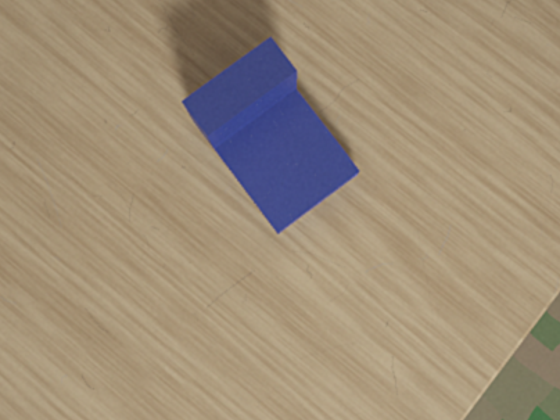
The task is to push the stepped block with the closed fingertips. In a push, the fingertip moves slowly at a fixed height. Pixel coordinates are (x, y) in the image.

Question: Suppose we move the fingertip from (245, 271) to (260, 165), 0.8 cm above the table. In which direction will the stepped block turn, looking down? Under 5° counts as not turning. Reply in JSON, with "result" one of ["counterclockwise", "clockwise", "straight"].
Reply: {"result": "counterclockwise"}
